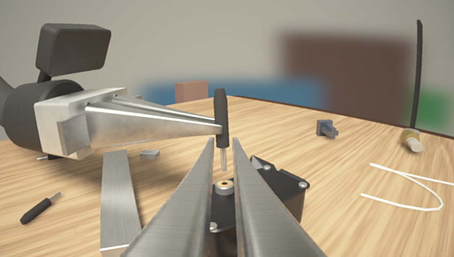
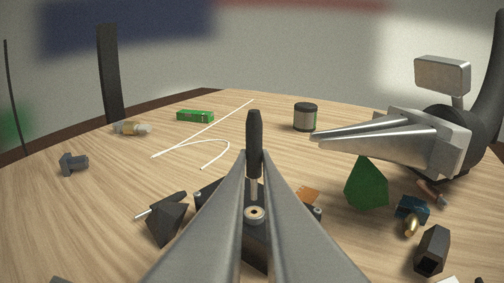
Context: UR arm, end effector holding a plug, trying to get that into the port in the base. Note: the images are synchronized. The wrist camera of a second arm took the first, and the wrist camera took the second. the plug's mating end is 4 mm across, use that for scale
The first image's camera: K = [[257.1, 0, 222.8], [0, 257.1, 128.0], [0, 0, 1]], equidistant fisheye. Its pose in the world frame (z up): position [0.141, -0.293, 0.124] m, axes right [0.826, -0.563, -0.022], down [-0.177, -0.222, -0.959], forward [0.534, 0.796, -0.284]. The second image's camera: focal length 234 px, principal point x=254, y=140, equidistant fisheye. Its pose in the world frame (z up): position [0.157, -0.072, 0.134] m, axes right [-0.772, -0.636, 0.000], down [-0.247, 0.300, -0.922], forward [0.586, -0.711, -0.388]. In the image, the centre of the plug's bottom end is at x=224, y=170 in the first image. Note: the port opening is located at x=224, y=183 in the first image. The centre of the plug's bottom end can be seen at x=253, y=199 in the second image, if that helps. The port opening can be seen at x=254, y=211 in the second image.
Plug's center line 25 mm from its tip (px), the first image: x=222, y=136
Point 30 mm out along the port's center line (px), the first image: x=223, y=143
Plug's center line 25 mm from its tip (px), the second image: x=254, y=164
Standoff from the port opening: 10.1 mm
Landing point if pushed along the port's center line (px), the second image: x=253, y=211
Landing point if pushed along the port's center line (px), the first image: x=224, y=183
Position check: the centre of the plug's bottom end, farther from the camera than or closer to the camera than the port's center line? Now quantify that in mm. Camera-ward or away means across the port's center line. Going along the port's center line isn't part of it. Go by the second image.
0.0 mm
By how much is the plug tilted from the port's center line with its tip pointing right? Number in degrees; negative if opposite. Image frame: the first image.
2
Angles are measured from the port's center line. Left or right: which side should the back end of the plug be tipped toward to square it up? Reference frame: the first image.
Right
